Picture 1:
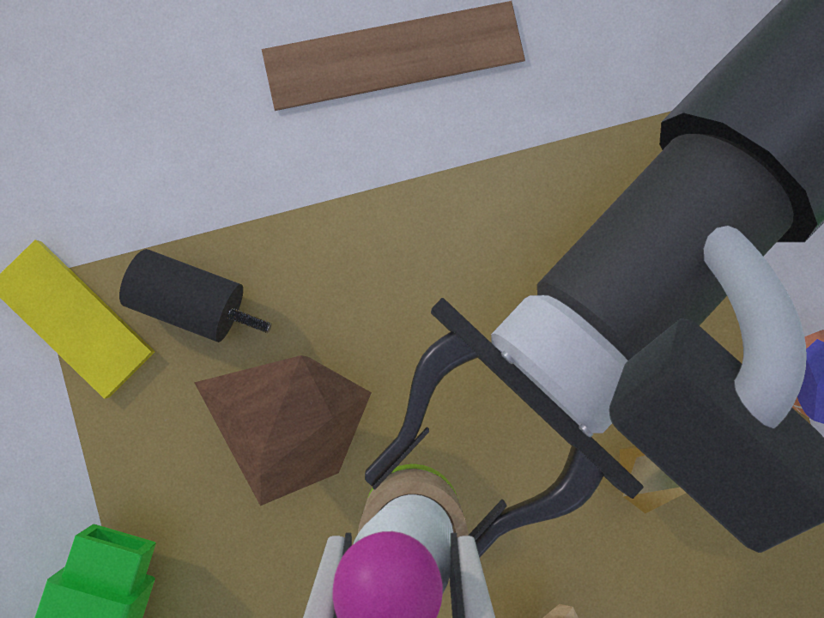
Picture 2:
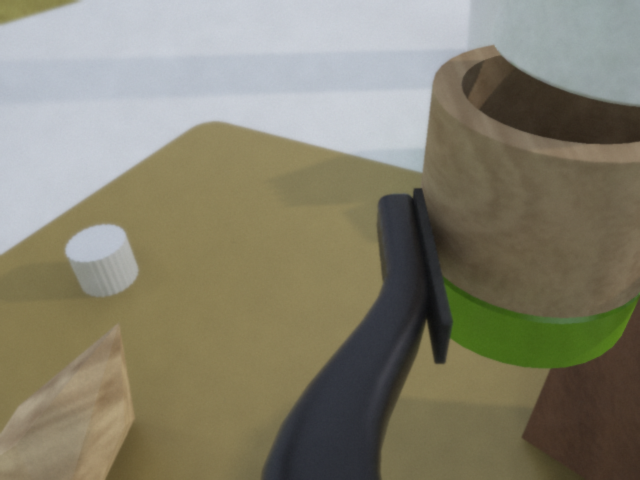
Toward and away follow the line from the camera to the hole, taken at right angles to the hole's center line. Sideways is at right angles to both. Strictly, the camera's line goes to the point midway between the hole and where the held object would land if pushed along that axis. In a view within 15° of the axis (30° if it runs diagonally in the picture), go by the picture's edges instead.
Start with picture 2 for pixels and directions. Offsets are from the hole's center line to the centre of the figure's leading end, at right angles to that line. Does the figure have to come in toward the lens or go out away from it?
out

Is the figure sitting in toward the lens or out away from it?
in

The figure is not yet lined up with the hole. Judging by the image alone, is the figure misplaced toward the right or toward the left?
Toward the right

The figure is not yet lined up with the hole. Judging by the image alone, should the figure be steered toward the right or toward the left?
Toward the left

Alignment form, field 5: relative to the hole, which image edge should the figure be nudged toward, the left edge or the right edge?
Left edge

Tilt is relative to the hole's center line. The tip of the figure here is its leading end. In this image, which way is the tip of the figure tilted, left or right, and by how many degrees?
Left, 7.5 degrees
